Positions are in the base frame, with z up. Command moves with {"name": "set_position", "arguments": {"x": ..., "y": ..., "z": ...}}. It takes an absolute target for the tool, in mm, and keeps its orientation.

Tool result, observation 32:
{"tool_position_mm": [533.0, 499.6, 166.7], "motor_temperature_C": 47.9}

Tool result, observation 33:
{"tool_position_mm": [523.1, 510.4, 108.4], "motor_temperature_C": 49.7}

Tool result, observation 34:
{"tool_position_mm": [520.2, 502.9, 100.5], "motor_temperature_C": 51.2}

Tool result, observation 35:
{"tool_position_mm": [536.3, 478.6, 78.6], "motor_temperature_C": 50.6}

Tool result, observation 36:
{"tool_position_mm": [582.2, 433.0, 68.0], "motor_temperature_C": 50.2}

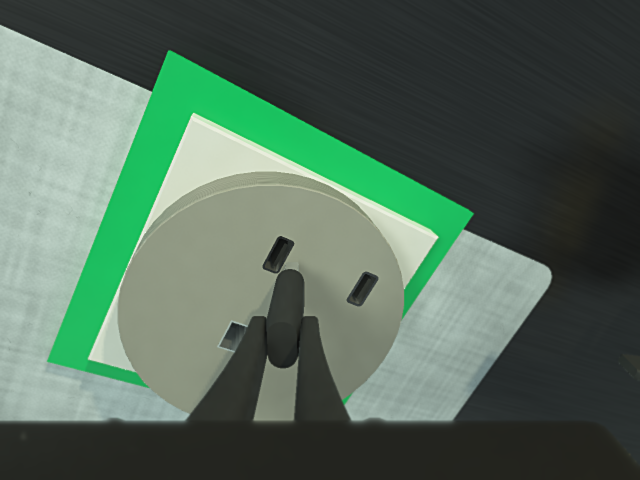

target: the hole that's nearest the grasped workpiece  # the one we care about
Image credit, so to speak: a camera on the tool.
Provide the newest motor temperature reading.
50.2 C

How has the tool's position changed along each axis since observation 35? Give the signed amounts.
[45.9, -45.6, -10.6]
